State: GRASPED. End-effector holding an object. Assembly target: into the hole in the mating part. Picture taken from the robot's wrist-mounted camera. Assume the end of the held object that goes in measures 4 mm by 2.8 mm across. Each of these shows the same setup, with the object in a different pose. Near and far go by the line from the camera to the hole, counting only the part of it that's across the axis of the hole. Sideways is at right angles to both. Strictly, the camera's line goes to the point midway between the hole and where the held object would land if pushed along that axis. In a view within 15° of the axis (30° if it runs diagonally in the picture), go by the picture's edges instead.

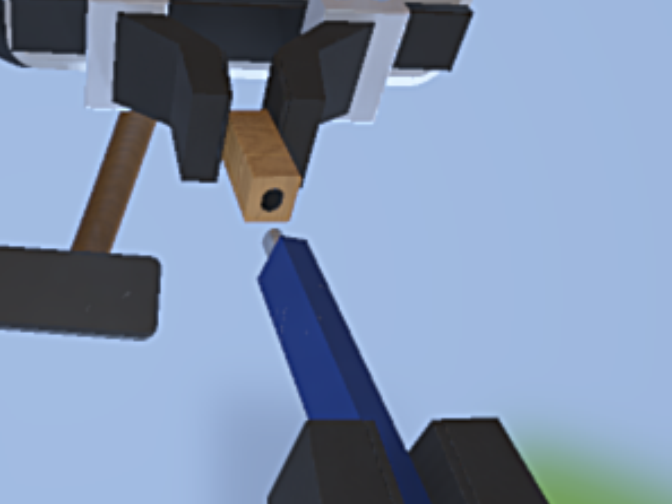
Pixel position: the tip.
(271, 237)

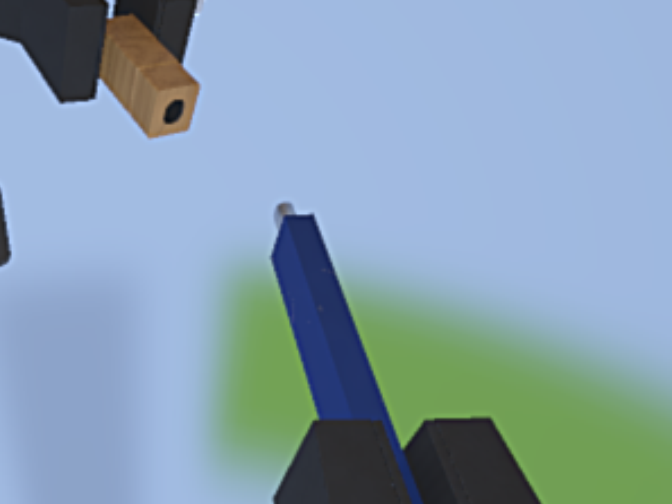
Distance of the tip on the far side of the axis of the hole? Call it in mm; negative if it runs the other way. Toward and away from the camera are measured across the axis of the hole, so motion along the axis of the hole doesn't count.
+8.8
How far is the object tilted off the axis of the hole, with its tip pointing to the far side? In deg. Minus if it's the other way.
+16
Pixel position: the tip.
(283, 211)

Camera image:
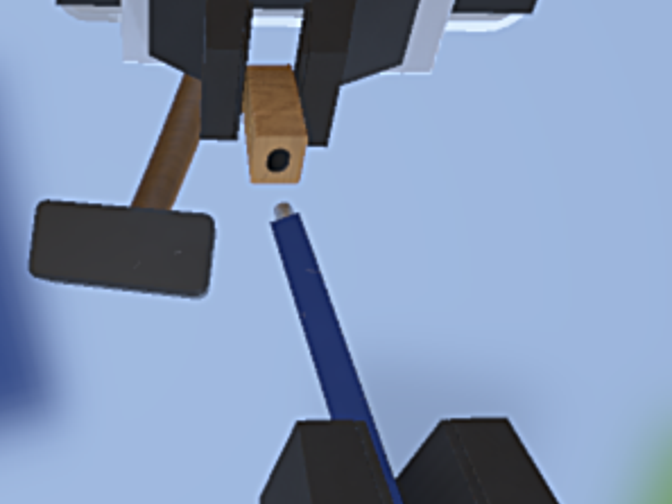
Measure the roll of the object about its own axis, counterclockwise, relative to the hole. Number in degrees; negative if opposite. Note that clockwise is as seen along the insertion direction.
+23
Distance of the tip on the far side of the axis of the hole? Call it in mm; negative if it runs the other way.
+1.7
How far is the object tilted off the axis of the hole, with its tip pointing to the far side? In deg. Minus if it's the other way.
-5
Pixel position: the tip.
(283, 211)

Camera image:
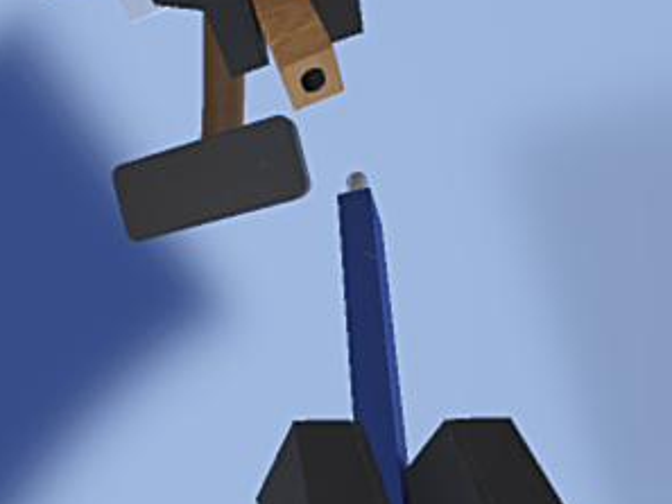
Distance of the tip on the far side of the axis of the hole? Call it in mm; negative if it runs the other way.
+5.3
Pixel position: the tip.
(357, 180)

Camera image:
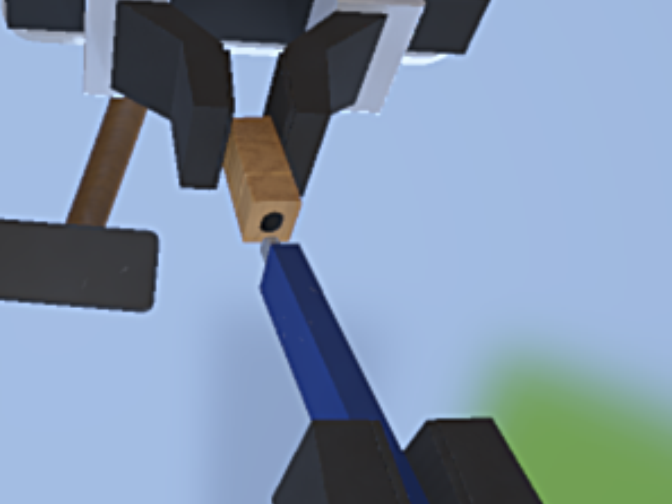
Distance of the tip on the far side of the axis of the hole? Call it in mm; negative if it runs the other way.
-0.8
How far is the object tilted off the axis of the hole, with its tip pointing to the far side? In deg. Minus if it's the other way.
+8
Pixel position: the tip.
(269, 245)

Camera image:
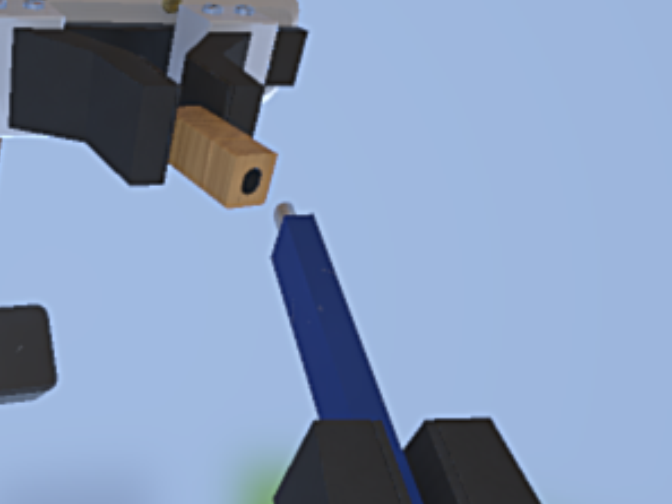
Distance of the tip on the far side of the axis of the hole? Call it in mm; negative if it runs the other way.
+0.6
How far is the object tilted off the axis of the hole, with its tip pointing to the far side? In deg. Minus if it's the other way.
+9
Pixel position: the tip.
(283, 211)

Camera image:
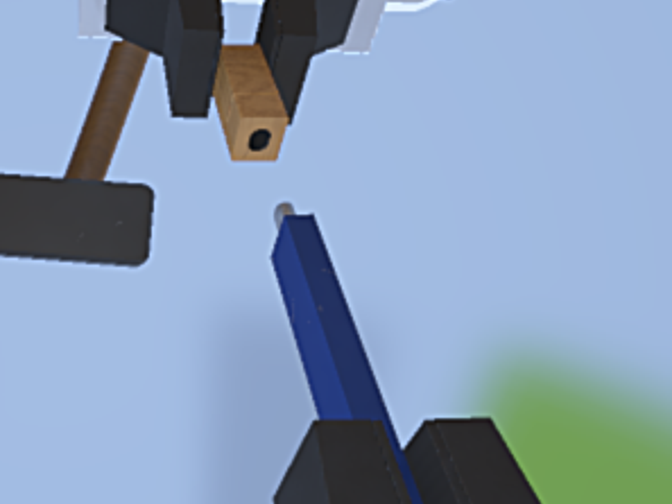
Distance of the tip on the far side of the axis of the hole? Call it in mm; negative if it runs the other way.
0.0
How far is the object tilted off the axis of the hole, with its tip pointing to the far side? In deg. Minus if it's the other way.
0
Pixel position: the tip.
(283, 211)

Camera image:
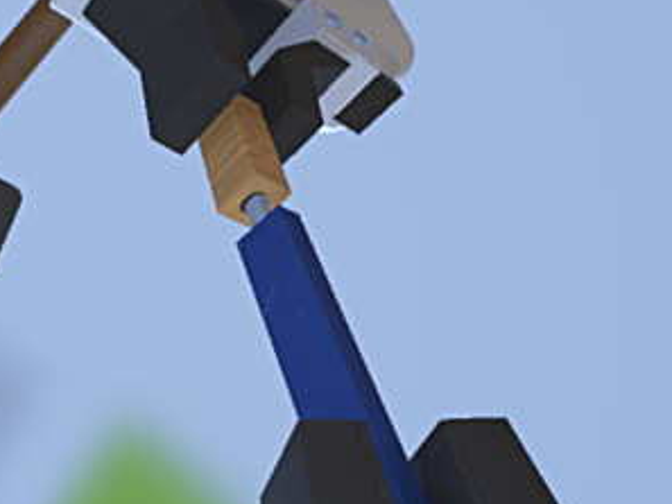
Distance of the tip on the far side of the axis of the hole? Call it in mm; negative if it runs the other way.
-3.9
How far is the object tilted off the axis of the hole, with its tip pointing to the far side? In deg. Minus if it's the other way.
-3
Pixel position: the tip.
(256, 202)
